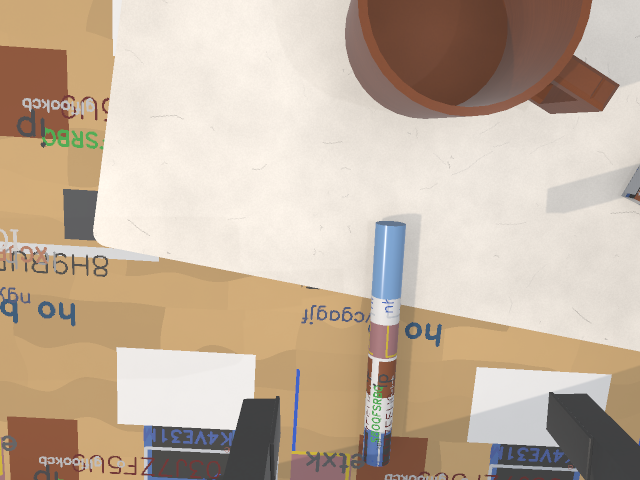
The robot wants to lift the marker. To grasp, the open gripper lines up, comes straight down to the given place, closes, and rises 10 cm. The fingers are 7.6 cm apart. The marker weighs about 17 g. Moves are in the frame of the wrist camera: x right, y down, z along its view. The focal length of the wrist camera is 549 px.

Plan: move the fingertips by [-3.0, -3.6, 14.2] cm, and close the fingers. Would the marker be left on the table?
Yes.
